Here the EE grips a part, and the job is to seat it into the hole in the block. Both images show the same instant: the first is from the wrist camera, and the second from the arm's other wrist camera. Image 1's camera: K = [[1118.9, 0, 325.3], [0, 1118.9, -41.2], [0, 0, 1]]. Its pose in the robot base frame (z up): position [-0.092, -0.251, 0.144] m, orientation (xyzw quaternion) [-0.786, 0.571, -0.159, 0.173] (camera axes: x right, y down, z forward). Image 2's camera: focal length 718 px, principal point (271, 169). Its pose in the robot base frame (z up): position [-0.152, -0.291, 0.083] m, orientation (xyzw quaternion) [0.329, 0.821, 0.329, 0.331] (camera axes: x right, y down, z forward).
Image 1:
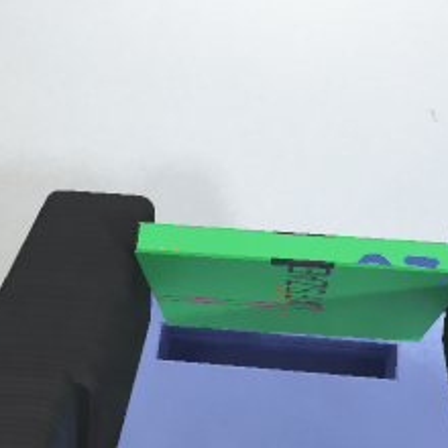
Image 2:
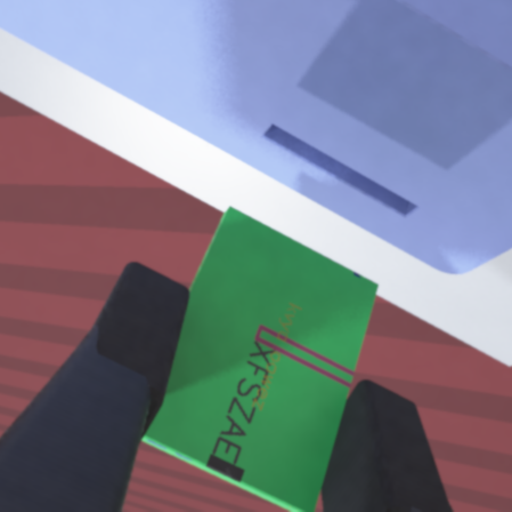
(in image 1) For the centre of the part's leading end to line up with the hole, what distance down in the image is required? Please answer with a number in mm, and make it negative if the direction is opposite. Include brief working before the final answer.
Leading end at (294, 322), hole at (278, 351)
Gap along the axis ≈ 14.2 mm
Pushed straight in, it lands at (290, 344)
Its miss has a component of 7.1 px up in the image
Scale that way ≈ 9.79 px/mm
Offset = 7.1 / 9.79 = 0.7 mm
So: 0.7
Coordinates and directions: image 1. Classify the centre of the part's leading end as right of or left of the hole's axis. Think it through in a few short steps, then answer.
Leading end at (294, 322), hole at (278, 351)
Gap along the axis ≈ 14.2 mm
Pushed straight in, it lands at (290, 344)
Its miss has a component of 12.3 px right
Scale that way ≈ 9.34 px/mm
Offset = 12.3 / 9.34 = 1.3 mm
So: right
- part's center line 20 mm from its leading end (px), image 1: (300, 281)
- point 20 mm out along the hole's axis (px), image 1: (281, 320)
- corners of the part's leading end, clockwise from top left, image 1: (170, 303), (418, 319), (418, 342), (167, 325)
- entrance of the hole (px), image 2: (340, 172)
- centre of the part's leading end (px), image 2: (302, 247)
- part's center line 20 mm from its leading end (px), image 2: (254, 378)
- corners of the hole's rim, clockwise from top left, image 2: (272, 124), (417, 207), (405, 216), (262, 136)
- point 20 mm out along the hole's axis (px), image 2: (300, 284)
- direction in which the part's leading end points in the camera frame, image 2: [0.33, -0.76, 0.56]
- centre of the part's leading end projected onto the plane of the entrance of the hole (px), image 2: (331, 170)
